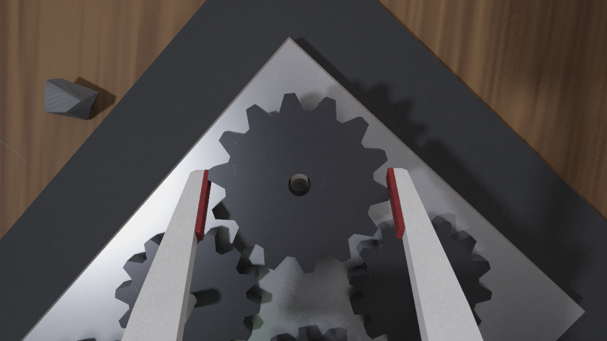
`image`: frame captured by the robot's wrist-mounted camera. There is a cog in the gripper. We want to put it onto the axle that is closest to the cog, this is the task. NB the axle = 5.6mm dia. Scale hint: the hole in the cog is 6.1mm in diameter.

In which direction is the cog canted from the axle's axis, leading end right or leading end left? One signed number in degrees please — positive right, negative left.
0
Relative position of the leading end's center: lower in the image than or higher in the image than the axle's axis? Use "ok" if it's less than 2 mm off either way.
higher
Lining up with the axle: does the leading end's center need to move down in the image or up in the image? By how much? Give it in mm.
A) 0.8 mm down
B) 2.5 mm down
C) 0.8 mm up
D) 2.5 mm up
B
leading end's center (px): (299, 181)
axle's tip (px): (299, 188)
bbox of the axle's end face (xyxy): [293, 181, 306, 194]
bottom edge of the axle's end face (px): (299, 194)
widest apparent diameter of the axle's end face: 13 px
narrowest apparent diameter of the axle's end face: 13 px
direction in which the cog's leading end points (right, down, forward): [-0.02, -0.12, 0.99]
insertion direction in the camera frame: [-0.02, -0.12, 0.99]
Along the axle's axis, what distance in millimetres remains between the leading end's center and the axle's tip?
Hard to tell when looking along the axis: roughly 0 to 14 mm. A look from the side would help.
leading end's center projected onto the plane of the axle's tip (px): (299, 179)
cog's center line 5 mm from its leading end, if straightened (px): (299, 183)
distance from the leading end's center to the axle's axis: 2.5 mm
